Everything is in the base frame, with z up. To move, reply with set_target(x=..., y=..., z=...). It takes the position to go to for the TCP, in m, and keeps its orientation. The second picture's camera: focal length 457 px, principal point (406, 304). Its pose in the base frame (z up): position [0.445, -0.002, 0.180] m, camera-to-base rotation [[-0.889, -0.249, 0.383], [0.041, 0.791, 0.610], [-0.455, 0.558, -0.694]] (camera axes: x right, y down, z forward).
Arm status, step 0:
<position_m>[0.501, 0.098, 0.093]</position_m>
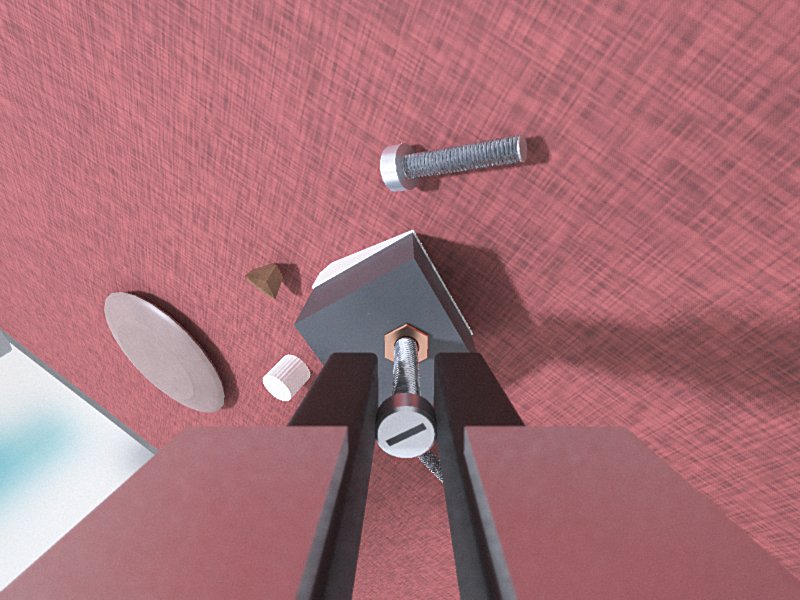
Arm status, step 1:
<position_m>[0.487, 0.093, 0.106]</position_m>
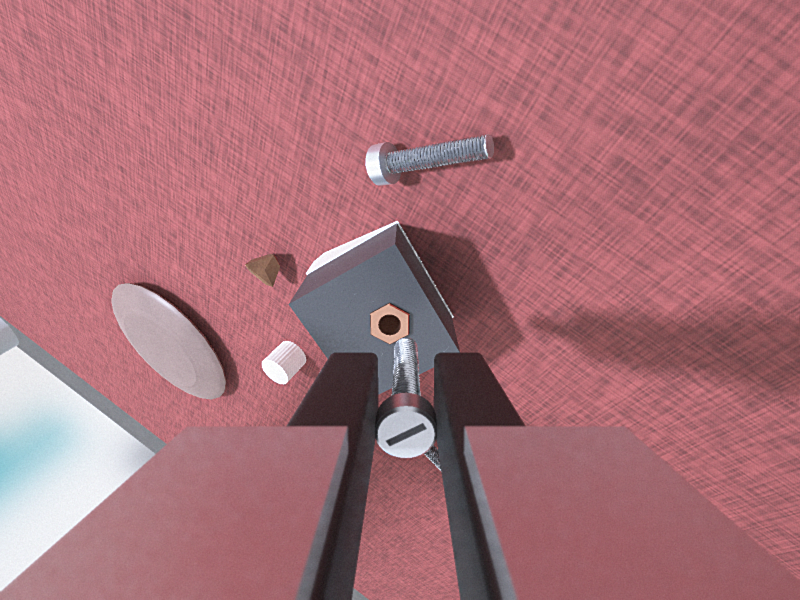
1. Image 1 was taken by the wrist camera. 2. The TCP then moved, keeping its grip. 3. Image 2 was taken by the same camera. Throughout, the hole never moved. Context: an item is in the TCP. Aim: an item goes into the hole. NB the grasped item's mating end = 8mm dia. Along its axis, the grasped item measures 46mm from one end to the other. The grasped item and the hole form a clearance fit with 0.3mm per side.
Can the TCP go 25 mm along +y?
set_target(x=0.487, y=0.118, z=0.106)
